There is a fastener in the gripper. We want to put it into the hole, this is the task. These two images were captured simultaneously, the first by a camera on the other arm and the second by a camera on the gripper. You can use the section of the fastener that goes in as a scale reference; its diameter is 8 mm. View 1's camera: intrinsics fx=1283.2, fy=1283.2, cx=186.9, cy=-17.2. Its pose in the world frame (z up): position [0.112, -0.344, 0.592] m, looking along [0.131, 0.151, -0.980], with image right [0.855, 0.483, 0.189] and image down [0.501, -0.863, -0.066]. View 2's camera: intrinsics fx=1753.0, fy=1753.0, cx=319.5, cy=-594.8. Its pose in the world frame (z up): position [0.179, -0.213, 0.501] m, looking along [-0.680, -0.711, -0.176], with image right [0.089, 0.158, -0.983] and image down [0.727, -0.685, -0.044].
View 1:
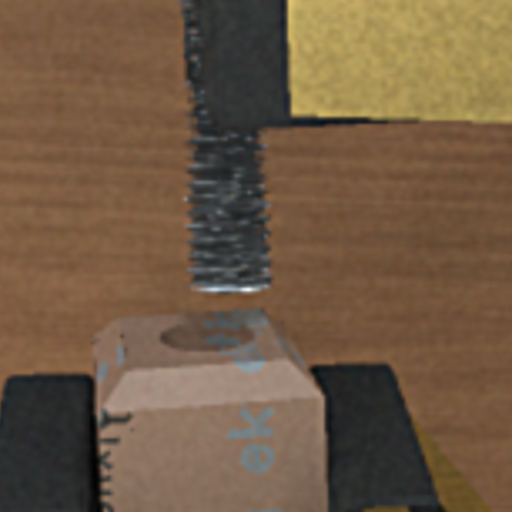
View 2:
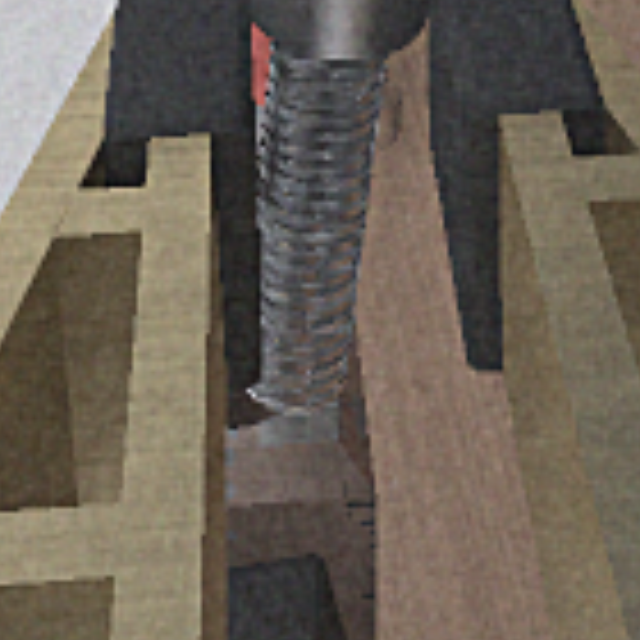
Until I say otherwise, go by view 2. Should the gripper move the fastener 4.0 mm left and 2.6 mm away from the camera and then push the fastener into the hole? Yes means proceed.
No. Swing the fastener's tail end 6.4° left, pivoting on its tip. Then make that move, and push it straight in.
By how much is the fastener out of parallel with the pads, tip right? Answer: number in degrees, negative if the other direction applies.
-7.8
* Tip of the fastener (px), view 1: [230, 286]
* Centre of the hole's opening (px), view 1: [207, 335]
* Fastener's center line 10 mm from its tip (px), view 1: [226, 175]
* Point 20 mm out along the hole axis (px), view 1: [198, 107]
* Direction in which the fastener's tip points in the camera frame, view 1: [0.03, 1.00, -0.07]
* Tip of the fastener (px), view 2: [291, 372]
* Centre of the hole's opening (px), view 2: [236, 382]
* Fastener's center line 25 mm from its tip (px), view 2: [326, 66]
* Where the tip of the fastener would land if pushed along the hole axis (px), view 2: [292, 408]
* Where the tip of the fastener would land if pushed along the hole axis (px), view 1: [231, 320]
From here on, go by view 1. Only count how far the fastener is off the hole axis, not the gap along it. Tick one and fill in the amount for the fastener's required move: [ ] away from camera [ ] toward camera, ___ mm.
Toward camera, 4.2 mm
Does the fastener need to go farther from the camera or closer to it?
Closer to the camera, by 4.2 mm.
